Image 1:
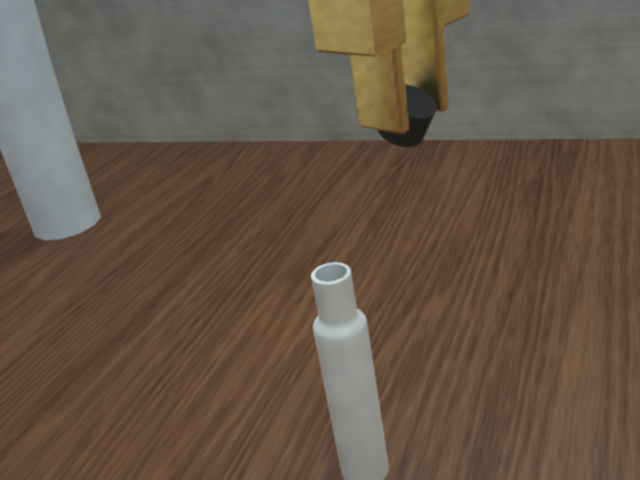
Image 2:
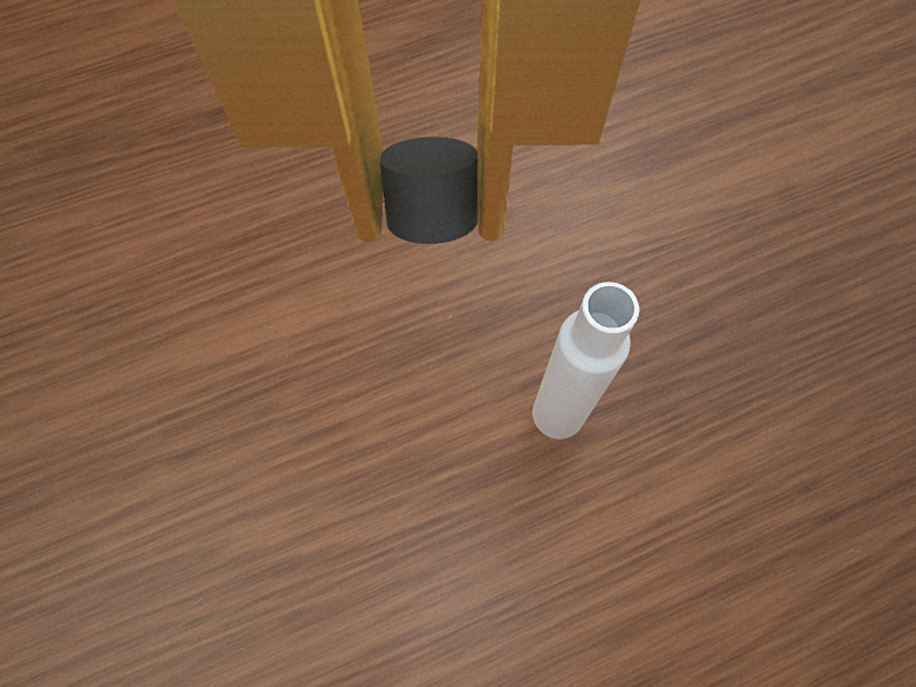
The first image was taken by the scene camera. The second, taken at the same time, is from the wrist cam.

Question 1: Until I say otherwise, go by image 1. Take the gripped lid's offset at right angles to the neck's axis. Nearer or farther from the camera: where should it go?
nearer

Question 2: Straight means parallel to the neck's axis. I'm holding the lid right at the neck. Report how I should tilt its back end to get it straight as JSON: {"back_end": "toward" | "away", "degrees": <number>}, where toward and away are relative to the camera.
{"back_end": "away", "degrees": 21}

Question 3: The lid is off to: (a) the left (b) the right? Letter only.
b

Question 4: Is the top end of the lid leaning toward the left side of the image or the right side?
Right side
